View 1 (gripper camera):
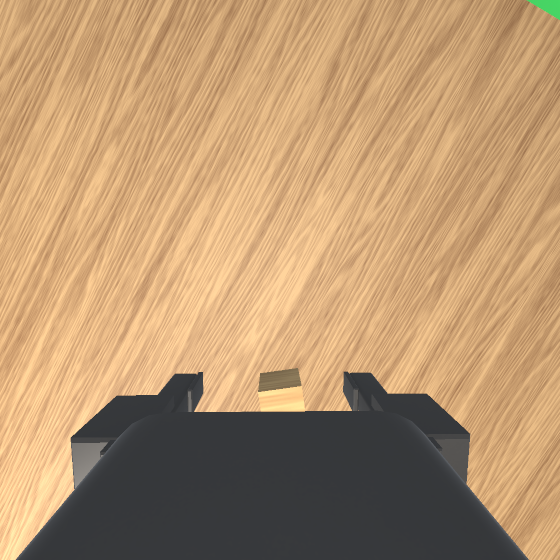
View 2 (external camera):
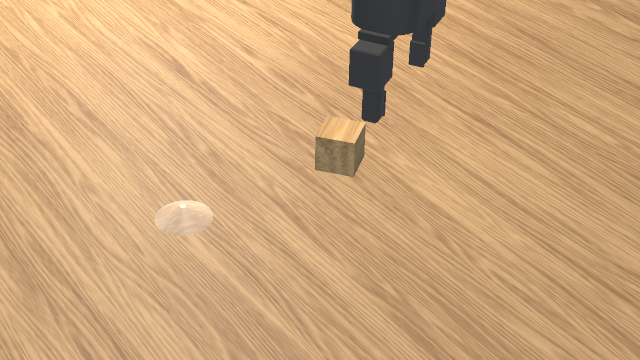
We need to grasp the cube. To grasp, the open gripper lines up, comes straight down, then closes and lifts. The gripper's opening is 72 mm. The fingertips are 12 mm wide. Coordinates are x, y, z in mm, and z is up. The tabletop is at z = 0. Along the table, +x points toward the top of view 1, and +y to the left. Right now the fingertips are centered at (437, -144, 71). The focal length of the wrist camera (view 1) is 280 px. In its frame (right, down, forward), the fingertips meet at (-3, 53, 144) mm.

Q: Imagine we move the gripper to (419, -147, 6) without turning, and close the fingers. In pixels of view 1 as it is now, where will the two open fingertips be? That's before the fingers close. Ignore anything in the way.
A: (230, 365) and (326, 364)

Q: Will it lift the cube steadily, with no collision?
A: No

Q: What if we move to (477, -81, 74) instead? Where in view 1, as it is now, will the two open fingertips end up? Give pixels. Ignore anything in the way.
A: (67, 306) and (217, 306)

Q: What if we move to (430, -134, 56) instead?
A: (192, 382) and (319, 381)

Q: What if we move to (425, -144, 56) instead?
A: (210, 390) and (336, 389)

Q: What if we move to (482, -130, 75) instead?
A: (168, 296) and (317, 296)
